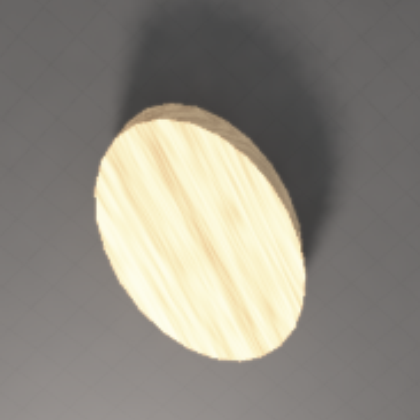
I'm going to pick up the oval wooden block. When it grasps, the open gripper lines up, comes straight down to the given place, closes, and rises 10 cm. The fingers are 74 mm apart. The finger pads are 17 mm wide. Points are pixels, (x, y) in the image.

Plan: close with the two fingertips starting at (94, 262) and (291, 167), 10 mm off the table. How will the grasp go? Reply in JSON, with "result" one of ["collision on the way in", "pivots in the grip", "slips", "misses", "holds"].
{"result": "holds"}
